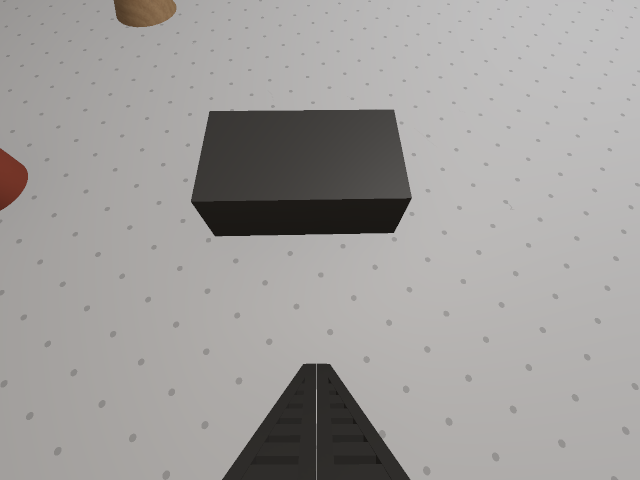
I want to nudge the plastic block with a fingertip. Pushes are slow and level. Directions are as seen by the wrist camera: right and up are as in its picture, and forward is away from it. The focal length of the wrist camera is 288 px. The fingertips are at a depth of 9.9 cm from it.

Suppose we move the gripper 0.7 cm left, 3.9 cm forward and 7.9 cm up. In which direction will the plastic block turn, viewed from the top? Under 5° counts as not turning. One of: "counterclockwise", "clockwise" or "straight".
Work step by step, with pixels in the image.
The push goes from (316, 382) to (303, 176).
In the image, it goes mostly up.
The center of mass is at (303, 173).
The push's line passes through the center of mass.
Pushing up, through the center of mass, slides it with almost no turn.
Answer: straight
